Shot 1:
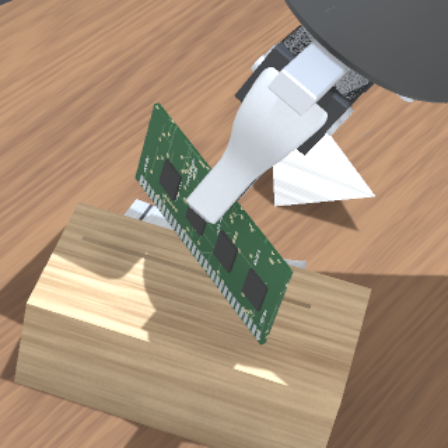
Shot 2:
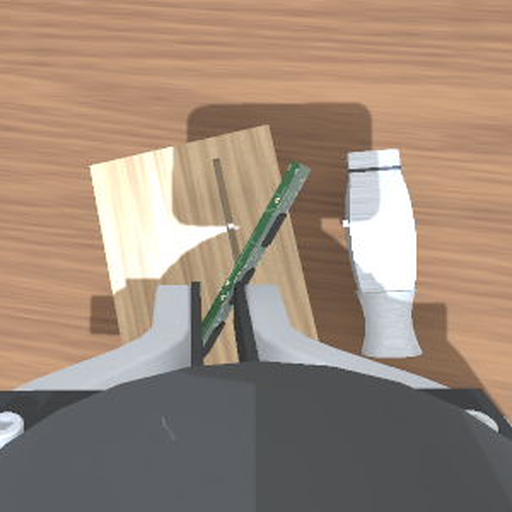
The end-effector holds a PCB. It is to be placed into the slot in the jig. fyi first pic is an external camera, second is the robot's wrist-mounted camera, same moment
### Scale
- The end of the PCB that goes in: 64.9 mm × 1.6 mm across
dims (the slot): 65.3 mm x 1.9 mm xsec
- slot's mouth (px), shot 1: (194, 271)
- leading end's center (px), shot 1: (197, 257)
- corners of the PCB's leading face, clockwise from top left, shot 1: (136, 181), (141, 179), (262, 340), (257, 342)
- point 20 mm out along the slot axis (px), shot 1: (207, 216)
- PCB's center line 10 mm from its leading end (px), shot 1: (205, 233)
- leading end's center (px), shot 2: (241, 286)
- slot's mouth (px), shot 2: (242, 285)
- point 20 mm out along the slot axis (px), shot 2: (237, 291)
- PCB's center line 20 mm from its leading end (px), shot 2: (224, 301)
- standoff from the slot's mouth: 5 mm
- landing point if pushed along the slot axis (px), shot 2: (242, 284)
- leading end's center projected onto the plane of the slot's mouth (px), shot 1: (194, 271)
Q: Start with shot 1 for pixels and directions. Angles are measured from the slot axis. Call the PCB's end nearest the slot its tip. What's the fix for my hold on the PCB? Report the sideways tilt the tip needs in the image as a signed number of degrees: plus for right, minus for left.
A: 2.7°
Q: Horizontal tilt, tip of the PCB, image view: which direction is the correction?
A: Right
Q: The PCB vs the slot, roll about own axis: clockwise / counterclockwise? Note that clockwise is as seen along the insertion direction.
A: clockwise
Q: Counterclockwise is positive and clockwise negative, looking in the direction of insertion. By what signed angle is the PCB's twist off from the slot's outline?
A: -42.1°
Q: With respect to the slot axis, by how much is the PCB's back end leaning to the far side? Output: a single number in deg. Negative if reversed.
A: -8.1
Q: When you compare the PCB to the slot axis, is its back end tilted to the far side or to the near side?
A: near side
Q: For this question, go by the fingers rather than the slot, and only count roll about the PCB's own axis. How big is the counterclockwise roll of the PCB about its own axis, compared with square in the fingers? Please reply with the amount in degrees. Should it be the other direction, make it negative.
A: -29.8
